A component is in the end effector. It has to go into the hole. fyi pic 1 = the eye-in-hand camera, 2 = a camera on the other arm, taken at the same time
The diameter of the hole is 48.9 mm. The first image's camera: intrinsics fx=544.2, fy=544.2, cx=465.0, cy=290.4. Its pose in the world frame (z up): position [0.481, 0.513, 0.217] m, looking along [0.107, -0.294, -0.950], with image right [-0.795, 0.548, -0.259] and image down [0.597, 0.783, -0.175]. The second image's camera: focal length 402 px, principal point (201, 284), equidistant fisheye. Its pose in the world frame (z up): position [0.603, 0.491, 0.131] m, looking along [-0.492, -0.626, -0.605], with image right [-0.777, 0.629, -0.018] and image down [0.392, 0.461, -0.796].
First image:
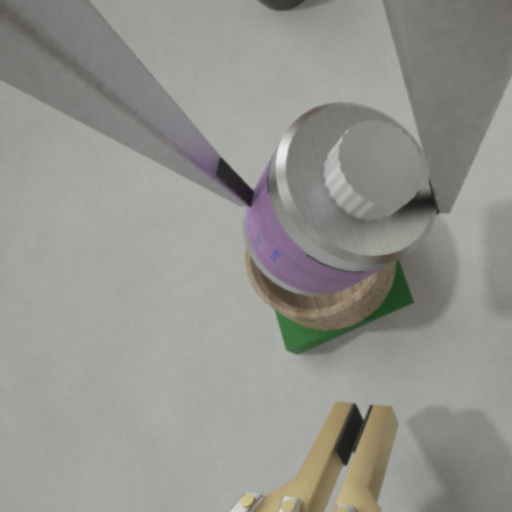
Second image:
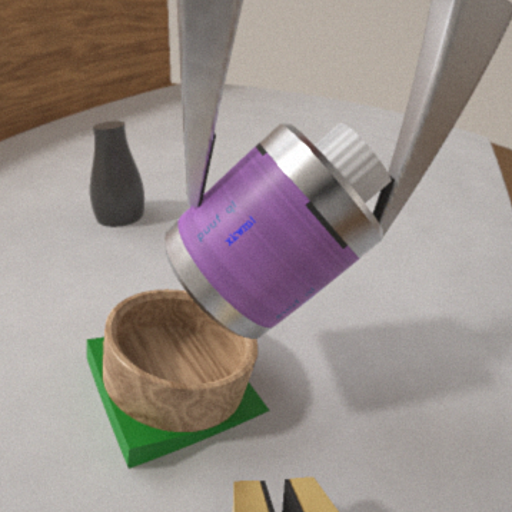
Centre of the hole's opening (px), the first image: (315, 248)
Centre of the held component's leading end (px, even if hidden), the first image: (311, 232)
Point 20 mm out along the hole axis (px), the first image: (298, 230)
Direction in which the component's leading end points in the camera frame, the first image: [-0.51, 0.18, 0.84]
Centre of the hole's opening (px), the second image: (183, 331)
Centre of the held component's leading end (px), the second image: (213, 284)
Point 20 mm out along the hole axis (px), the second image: (192, 286)
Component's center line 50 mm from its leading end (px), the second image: (328, 183)
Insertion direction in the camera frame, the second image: [-0.19, 0.84, 0.51]
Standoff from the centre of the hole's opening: 23.0 mm
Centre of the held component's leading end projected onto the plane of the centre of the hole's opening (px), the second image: (200, 337)
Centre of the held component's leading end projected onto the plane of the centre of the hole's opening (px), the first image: (330, 253)
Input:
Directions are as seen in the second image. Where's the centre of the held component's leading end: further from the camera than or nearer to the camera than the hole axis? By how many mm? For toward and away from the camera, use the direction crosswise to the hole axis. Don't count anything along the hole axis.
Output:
Nearer, 0.7 mm
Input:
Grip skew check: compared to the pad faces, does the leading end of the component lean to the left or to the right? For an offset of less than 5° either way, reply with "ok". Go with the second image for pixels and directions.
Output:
Left
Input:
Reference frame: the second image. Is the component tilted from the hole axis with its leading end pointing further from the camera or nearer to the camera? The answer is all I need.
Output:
Nearer
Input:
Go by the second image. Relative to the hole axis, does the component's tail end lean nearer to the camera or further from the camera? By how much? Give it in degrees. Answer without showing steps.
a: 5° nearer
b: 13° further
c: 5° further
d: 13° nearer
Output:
c
